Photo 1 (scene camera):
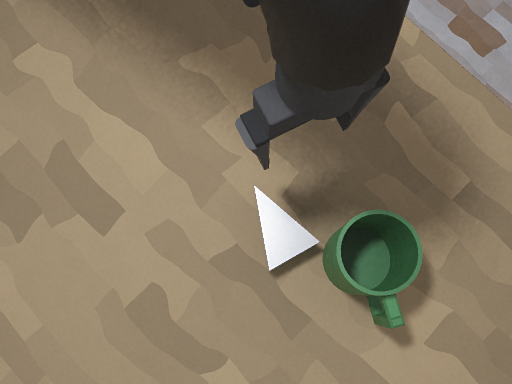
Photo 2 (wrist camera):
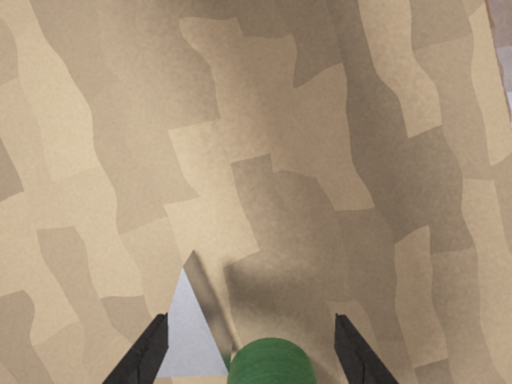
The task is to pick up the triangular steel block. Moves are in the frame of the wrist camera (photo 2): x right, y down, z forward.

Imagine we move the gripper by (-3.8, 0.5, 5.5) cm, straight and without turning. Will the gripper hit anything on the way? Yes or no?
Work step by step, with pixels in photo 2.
Path of the gripper's tip: (251, 330) to (187, 298)
Height above the table: 11.9 cm to 6.5 cm
Nothing is in the way.
Answer: No
